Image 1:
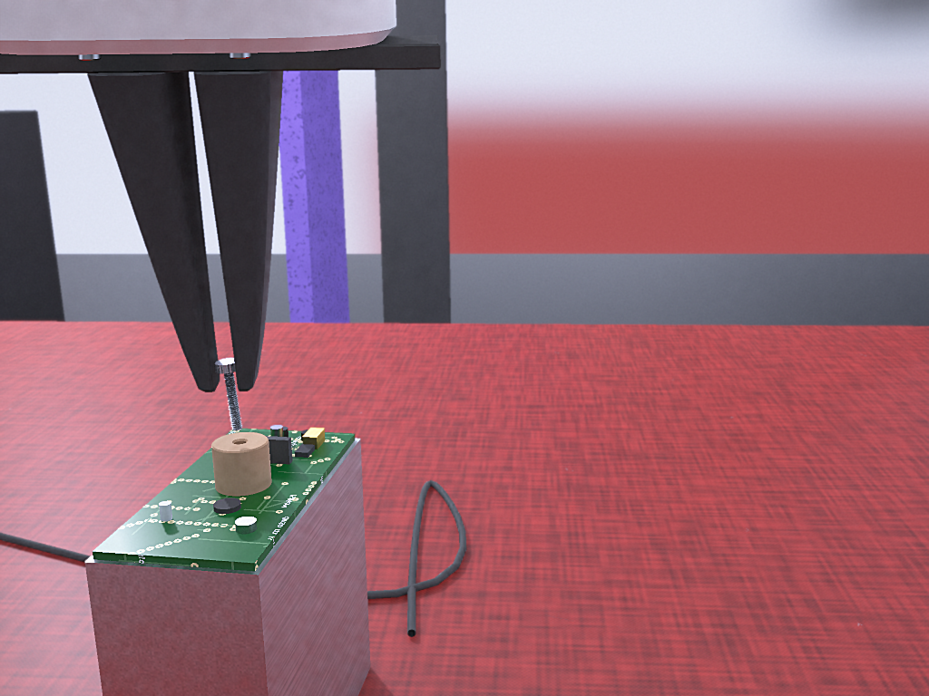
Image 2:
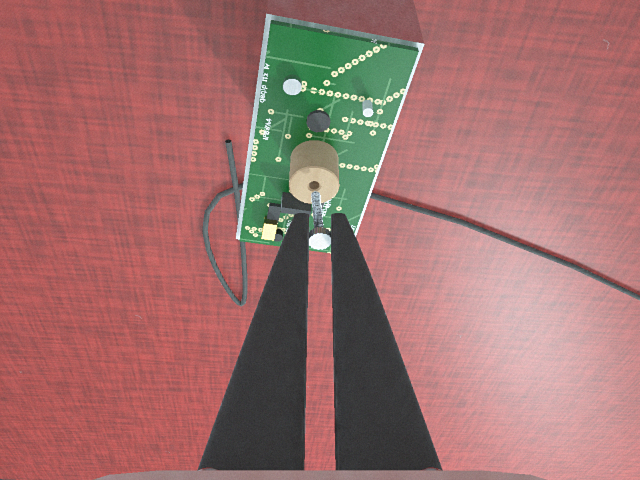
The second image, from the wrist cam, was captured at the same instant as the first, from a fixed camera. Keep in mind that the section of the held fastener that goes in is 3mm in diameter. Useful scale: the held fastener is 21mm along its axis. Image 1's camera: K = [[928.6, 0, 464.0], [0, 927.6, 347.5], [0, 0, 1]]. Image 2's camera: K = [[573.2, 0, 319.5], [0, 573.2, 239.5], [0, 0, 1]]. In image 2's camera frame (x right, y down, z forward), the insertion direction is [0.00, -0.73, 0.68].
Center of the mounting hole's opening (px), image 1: [240, 441]
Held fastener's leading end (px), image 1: [237, 429]
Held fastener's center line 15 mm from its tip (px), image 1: [229, 381]
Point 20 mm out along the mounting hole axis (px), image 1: [234, 377]
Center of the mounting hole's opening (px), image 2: [314, 186]
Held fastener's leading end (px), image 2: [315, 194]
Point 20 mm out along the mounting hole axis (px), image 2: [313, 229]
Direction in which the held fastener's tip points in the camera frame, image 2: [-0.07, -0.73, 0.68]
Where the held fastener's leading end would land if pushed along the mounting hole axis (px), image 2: [315, 186]
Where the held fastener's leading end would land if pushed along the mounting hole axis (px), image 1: [238, 441]
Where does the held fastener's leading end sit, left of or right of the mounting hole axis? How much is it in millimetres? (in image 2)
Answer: Right, 0.5 mm
